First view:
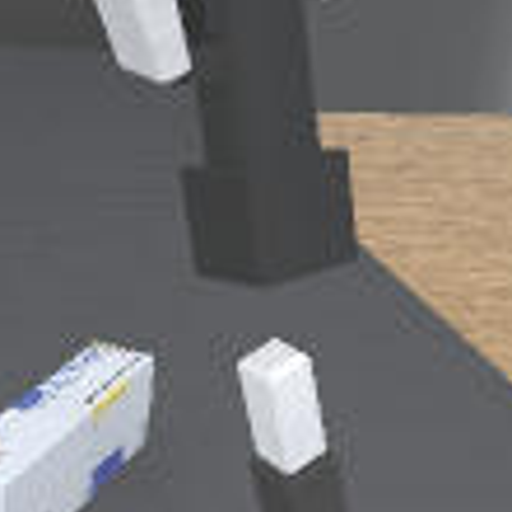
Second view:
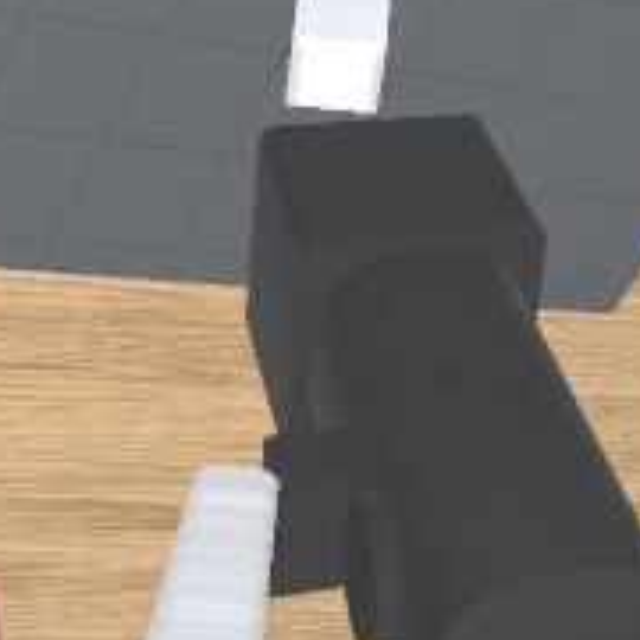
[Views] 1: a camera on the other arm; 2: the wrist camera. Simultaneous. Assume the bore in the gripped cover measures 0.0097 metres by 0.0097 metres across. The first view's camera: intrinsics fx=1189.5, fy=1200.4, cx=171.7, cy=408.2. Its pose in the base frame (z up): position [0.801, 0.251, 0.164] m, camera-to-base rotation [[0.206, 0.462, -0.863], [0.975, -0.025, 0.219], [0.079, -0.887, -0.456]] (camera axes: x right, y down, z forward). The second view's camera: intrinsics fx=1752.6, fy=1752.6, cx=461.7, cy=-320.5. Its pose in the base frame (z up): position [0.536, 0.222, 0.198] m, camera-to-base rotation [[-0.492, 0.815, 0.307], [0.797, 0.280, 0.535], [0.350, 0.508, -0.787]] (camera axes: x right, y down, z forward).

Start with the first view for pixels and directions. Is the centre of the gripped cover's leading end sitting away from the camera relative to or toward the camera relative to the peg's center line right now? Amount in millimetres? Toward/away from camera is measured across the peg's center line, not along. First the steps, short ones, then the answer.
The first view: leading end at (275, 267), peg at (272, 355)
The second view: leading end at (363, 219), peg at (334, 81)
Let g be the gap along the axis, d the offset away from the first view's camera, and s the offset to the right in the first view
s ≈ 3.4 mm
In the first view it looks 13.8 mm out along the axis: 0.8 g + 0.6 d - 0.01 s = 13.8
In the second view it looks 11.6 mm out along the axis: 0.68 g - 0.6 d + 0.42 s = 11.6
Solving: g = 16.2 mm, d = 1.4 mm
So: Away, 1.4 mm
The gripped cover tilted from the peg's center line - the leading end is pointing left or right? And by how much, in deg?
Left, 4°
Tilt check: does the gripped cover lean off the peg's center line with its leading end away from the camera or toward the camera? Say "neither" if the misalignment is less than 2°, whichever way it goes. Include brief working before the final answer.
If it were straight, the gripped cover would be seen about 57° from end-on
It's seen about 78° from end-on
Its rear end leans 78 - 57 = 21° away from the camera, so its leading end points toward the camera
So: Toward
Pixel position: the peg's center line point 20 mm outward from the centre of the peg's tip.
(251, 257)
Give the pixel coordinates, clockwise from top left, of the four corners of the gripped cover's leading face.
(191, 276), (286, 248), (362, 259), (262, 289)
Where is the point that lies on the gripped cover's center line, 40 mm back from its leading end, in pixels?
(244, 10)
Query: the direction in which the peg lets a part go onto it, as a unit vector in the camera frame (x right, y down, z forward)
[0.21, 0.76, 0.62]
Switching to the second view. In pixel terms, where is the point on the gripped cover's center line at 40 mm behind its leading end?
(501, 554)
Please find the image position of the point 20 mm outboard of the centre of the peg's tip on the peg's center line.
(320, 244)
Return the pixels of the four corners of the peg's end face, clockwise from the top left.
(302, 51), (374, 58), (366, 112), (295, 104)
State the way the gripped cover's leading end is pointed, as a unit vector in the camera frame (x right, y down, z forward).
[-0.28, -0.28, 0.92]
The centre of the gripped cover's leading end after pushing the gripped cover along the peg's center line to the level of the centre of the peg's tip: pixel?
(372, 90)
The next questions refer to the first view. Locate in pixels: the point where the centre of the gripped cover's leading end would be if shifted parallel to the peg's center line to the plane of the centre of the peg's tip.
(290, 346)
